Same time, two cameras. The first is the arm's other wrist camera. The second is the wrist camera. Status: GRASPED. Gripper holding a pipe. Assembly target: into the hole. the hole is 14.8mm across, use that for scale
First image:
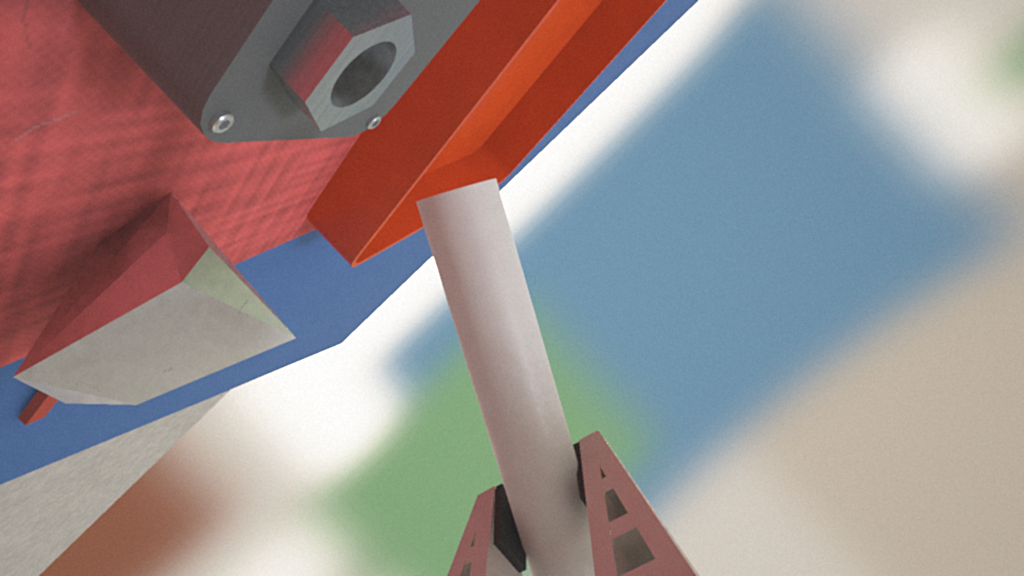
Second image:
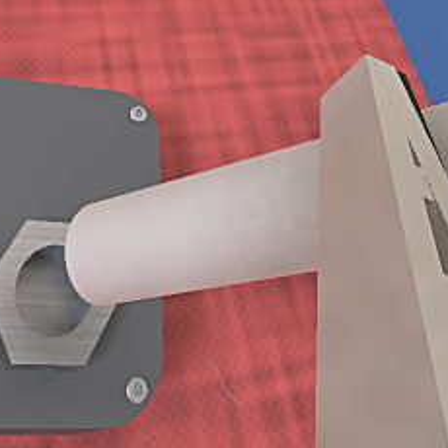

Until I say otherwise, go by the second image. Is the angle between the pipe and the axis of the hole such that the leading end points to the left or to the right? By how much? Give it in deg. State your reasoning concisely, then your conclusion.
Leading end at (99, 252)
30 mm back along its center line: (244, 219)
If it were straight, that would be at (154, 198)
The difference has a component of 99.6 px to the right
At about 6.99 px/mm, that's 99.6 / 6.99 = 14.2 mm
Its back end leans asin(14.2 / 30) = 28° that way, so its leading end points to the left
=> Left, 28°
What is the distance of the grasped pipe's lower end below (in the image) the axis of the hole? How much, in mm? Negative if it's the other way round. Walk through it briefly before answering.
Leading end at (99, 252), hole at (54, 289)
Gap along the axis ≈ 24.8 mm
Pushed straight in, it lands at (68, 283)
Its miss has a component of 6.2 px toward the top of the picture
Scale that way ≈ 6.23 px/mm
Offset = 6.2 / 6.23 = 1.0 mm
=> -1.0
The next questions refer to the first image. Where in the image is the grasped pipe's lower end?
(456, 190)
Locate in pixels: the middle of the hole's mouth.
(364, 75)
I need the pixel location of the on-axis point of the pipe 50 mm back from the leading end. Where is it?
(534, 451)
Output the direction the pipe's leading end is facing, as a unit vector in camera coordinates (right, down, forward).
[-0.28, -0.95, -0.15]
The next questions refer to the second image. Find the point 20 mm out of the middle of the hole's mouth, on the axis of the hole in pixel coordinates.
(77, 265)
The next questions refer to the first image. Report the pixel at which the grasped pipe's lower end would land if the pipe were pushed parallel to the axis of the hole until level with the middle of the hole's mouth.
(358, 86)
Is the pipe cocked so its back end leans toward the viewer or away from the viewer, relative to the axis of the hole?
Away
